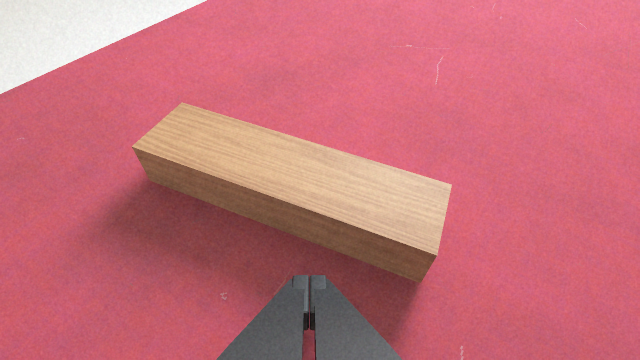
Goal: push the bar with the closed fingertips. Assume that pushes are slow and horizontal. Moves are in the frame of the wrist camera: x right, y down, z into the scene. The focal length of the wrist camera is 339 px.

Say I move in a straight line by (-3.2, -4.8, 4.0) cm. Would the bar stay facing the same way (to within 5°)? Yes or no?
No
